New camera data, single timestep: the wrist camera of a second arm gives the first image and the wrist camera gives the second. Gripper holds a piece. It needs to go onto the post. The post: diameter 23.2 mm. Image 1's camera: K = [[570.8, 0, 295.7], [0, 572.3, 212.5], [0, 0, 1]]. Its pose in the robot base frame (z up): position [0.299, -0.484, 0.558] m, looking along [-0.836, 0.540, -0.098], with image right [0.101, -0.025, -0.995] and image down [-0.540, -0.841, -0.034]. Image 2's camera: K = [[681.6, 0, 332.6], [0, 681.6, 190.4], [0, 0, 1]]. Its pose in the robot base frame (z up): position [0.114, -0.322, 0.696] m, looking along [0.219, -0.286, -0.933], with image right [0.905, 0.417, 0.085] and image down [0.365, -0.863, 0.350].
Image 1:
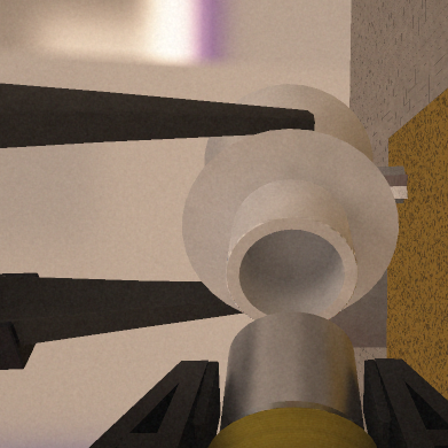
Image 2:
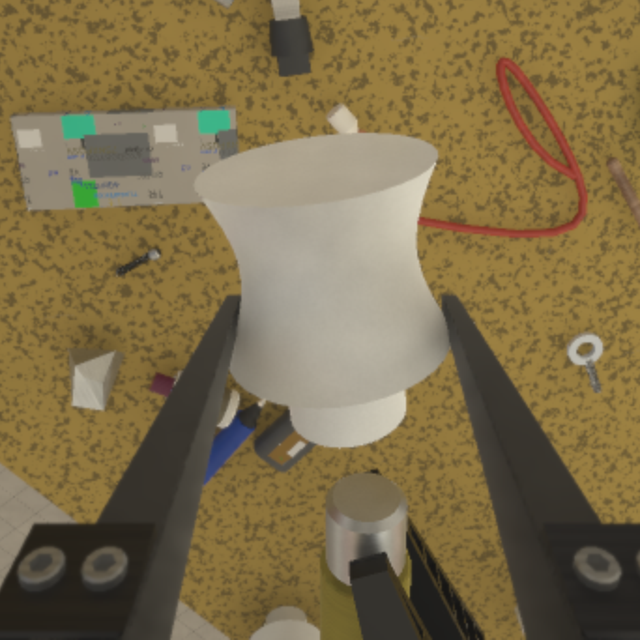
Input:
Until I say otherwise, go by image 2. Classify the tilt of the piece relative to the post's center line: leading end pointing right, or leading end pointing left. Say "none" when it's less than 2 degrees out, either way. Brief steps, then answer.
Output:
Leading end at [348, 409]
50 mm back along its center line: [325, 238]
If it were straight, that would be at [349, 236]
The difference has a component of 24.2 px left
At about 4.04 px/mm, that's 24.2 / 4.04 = 6.0 mm
Its rear end leans asin(6.0 / 50) = 7° that way, so its leading end points right
So: right
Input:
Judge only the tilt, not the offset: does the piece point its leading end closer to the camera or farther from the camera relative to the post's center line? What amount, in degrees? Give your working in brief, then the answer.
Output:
Leading end at [348, 409]
50 mm back along its center line: [325, 238]
If it were straight, that would be at [349, 236]
The difference has a component of 1.1 px closer to the camera
At about 1.49 px/mm, that's 1.1 / 1.49 = 0.7 mm
Its rear end leans asin(0.7 / 50) = 1° that way, so its leading end points farther from the camera
So: 1 degree farther
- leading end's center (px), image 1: [291, 276]
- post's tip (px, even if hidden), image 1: [291, 350]
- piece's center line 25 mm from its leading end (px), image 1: [290, 227]
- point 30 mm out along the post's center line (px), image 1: [290, 254]
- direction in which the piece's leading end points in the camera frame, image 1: [0.02, 0.43, -0.90]
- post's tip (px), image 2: [366, 496]
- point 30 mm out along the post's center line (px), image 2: [368, 404]
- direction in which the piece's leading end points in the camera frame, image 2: [0.12, 0.94, 0.31]
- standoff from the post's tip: 28.4 mm
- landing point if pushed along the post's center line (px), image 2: [347, 495]
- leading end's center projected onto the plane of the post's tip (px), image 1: [292, 370]
